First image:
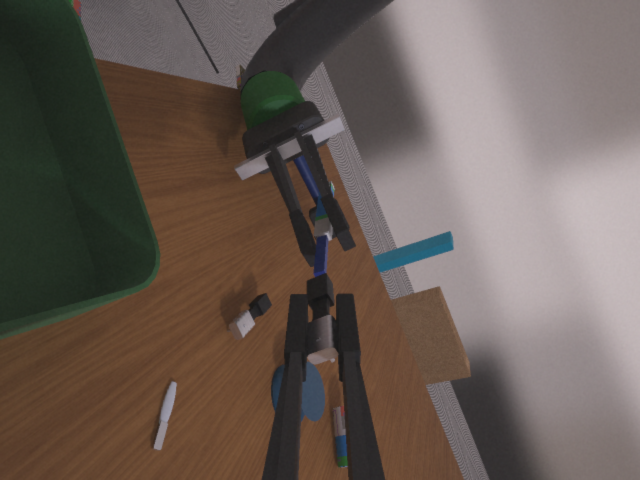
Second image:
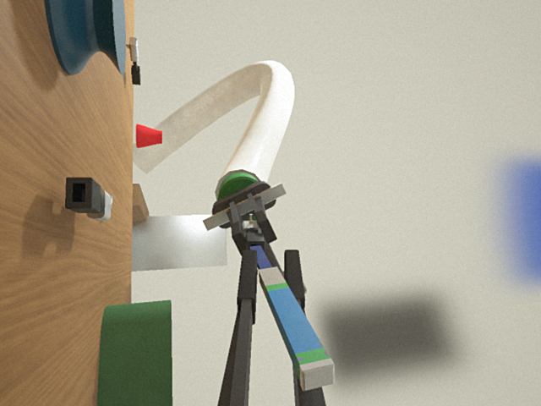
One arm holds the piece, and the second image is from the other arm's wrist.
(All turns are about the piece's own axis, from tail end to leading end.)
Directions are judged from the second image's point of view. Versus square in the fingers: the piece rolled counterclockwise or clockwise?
Clockwise
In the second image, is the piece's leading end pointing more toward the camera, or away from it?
Toward
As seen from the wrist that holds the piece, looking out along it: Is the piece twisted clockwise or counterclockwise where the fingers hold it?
Counterclockwise
